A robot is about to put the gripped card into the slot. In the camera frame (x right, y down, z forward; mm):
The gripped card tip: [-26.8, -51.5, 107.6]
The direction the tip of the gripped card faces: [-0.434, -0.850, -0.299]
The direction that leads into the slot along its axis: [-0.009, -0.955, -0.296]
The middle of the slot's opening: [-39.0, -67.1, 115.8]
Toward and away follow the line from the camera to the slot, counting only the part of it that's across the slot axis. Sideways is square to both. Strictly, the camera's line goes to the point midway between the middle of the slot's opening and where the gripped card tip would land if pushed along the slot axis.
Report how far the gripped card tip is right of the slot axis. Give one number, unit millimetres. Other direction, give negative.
8.6

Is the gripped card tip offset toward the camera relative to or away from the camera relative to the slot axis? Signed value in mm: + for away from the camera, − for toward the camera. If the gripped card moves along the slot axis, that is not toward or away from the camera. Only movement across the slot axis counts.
-15.1

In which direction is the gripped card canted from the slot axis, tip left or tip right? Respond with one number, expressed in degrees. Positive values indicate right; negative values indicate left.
-25
